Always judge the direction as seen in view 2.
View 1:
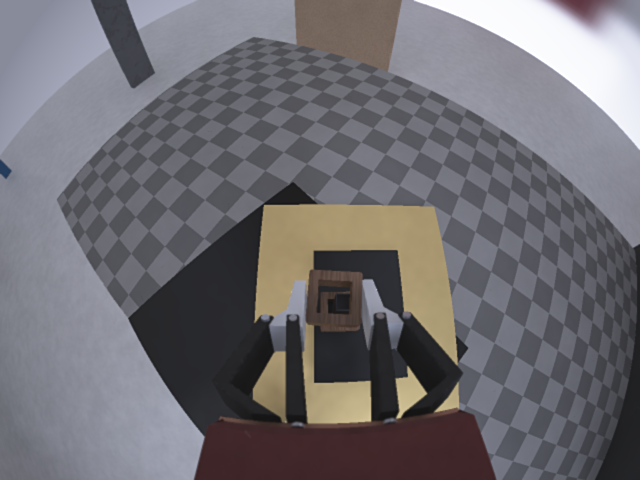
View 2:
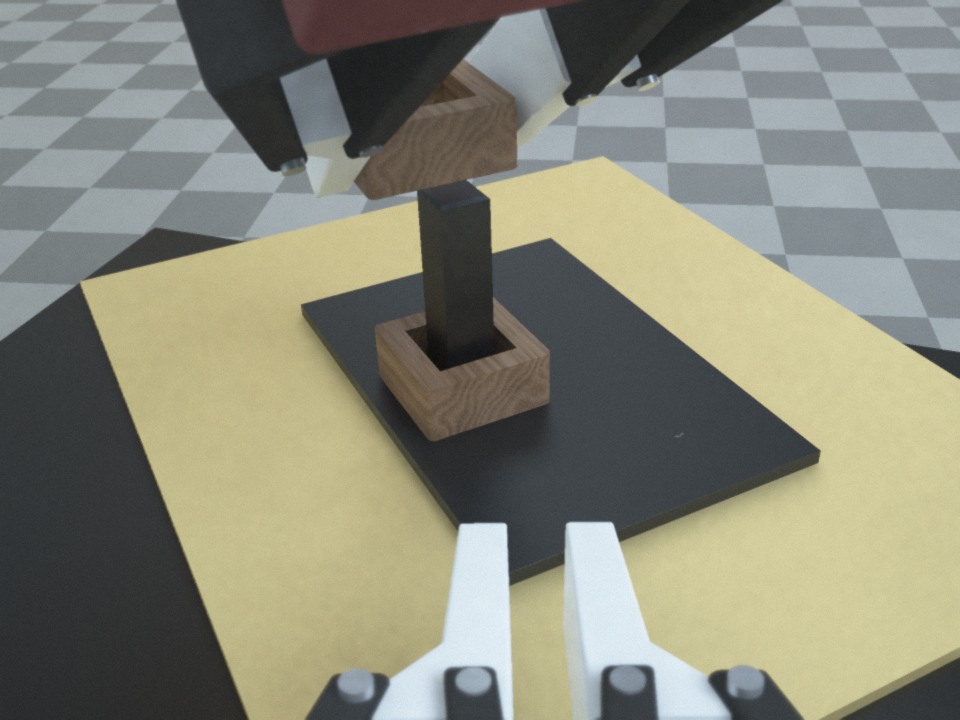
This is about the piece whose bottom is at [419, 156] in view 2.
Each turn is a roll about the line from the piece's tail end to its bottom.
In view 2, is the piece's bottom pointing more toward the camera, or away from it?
away
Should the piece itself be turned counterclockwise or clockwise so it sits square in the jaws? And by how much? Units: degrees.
counterclockwise, 4°
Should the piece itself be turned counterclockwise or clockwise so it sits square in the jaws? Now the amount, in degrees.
counterclockwise, 4°
